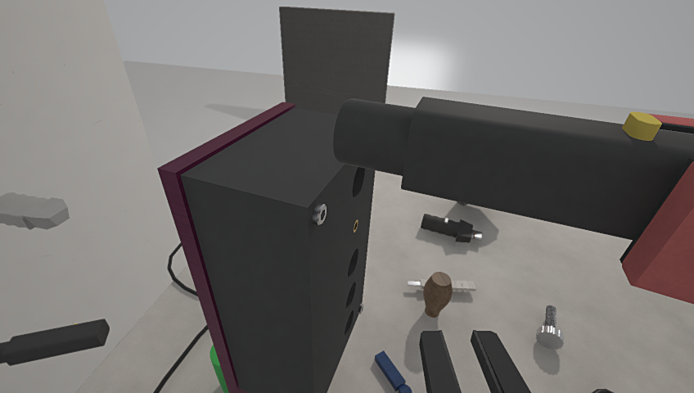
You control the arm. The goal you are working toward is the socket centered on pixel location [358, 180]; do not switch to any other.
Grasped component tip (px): (344, 131)
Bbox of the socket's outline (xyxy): [352, 161, 364, 198]
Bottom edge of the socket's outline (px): (355, 199)
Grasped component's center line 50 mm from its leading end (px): (595, 176)
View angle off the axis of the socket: 76°
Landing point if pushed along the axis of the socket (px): (311, 125)
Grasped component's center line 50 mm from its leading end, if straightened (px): (595, 176)
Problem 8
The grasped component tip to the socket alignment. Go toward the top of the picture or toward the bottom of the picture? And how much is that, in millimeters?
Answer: Down, 13.2 mm
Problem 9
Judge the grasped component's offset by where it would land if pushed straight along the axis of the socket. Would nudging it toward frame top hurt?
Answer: Yes
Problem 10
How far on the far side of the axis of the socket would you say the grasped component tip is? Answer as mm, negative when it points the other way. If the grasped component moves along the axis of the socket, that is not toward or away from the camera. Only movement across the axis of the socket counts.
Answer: -54.2
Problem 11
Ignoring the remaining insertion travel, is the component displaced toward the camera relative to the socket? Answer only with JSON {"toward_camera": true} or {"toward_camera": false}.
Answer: {"toward_camera": true}
